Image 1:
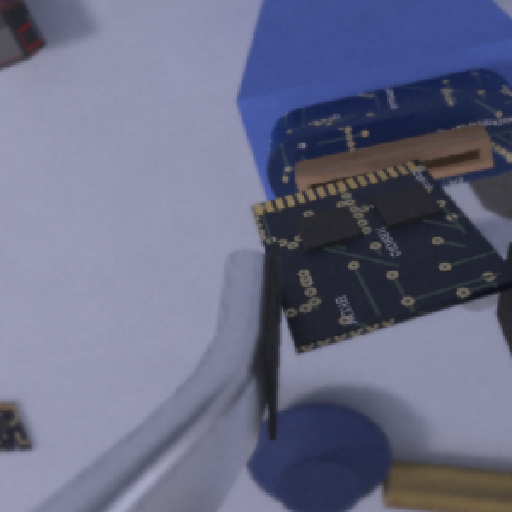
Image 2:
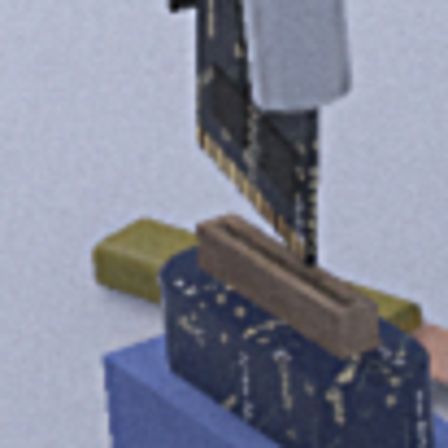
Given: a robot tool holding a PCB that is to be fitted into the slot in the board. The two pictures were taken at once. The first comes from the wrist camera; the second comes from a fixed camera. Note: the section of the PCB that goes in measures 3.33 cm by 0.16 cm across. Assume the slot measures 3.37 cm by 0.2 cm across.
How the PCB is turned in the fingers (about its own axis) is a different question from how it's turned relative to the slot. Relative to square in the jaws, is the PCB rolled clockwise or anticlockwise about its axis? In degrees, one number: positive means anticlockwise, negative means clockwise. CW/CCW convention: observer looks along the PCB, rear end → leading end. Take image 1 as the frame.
10
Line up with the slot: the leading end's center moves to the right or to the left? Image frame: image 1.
right
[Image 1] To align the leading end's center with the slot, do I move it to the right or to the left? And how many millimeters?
11.3 mm right
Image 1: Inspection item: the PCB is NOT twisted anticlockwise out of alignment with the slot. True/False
True
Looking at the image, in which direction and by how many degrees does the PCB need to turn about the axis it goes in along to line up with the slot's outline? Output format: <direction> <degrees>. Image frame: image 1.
counterclockwise 4
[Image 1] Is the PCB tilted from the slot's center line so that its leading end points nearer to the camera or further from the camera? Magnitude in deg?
3 degrees nearer
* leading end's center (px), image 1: (335,185)
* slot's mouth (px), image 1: (393,173)
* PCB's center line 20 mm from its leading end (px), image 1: (369,244)
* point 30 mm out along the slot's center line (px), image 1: (416,265)
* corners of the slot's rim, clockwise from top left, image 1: (308,186), (479,150), (480,159), (311,194)
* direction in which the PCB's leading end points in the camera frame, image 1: [-0.23, -0.43, 0.87]
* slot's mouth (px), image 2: (284,262)
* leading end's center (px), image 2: (255,203)
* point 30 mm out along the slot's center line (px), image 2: (270,71)
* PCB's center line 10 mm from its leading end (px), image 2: (255,148)
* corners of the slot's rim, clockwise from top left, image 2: (216,224), (228,220), (355,300), (343,305)
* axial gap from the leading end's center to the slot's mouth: 4.5 mm
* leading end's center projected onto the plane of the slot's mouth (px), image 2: (257,231)
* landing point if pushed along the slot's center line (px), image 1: (335,174)
